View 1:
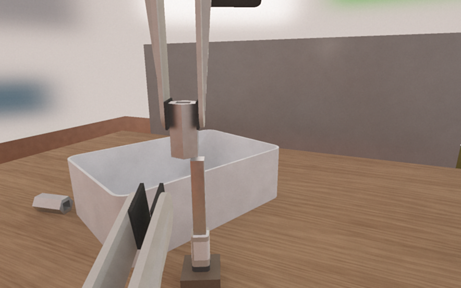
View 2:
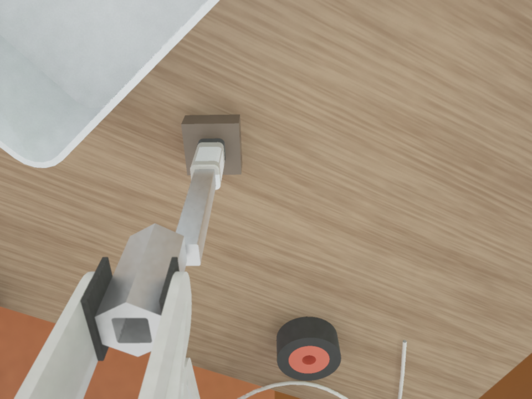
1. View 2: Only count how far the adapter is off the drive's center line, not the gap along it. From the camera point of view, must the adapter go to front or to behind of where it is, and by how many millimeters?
To behind, 1 mm
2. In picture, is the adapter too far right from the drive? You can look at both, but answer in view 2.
No
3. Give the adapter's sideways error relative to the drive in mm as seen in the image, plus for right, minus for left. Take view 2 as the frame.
-10 mm
